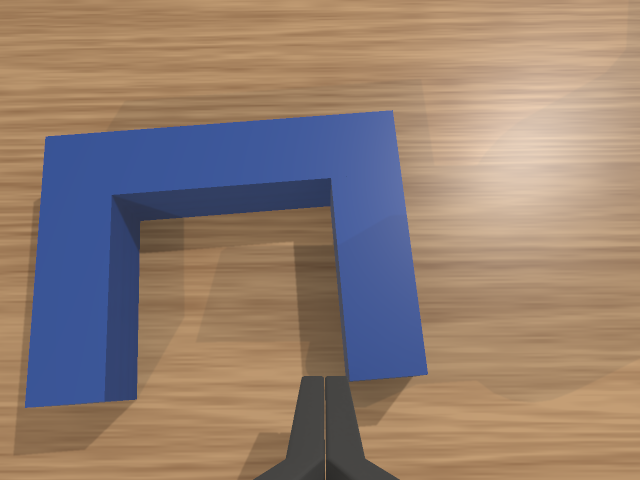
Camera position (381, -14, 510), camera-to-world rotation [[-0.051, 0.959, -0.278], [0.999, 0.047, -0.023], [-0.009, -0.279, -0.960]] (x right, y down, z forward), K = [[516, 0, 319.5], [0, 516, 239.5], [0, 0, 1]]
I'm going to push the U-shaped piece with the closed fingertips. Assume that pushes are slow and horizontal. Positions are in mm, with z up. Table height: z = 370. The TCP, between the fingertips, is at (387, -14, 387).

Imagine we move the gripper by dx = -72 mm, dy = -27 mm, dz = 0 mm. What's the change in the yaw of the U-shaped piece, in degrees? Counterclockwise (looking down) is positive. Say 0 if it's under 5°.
13
